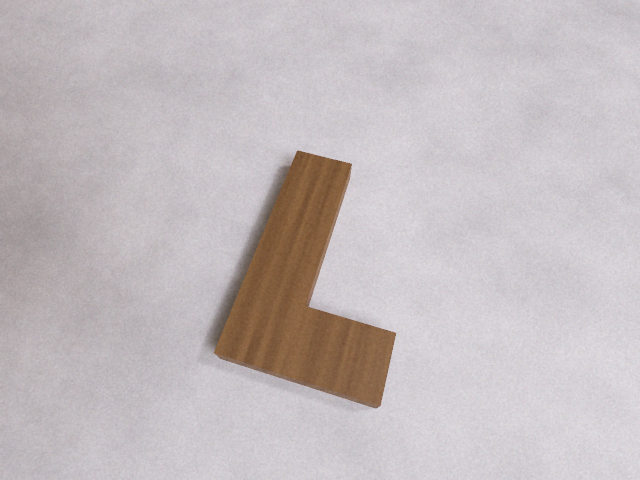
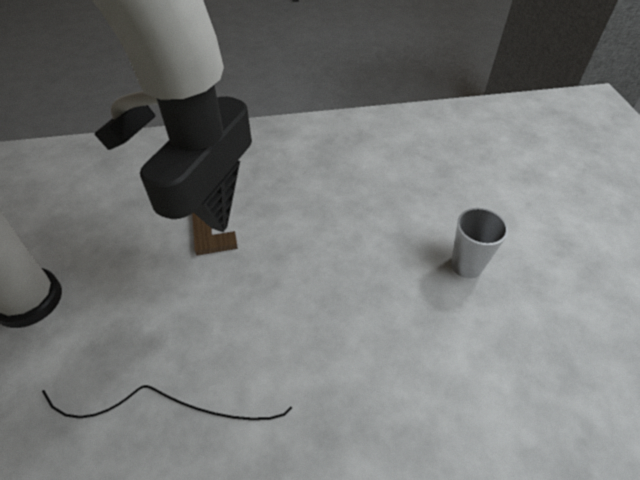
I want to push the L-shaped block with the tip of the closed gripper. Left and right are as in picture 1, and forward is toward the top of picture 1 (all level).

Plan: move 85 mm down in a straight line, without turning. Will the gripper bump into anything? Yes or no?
No
